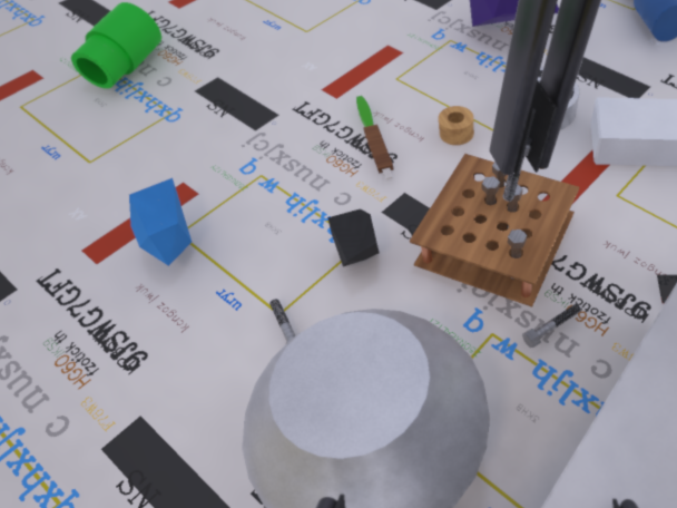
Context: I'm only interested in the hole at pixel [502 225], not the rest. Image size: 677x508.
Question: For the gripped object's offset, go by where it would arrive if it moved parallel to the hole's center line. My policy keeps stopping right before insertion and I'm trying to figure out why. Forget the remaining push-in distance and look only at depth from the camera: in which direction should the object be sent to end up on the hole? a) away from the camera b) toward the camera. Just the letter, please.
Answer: a

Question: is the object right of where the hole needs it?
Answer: yes

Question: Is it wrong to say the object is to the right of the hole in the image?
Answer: No

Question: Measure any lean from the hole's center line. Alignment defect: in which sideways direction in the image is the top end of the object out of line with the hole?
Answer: Right
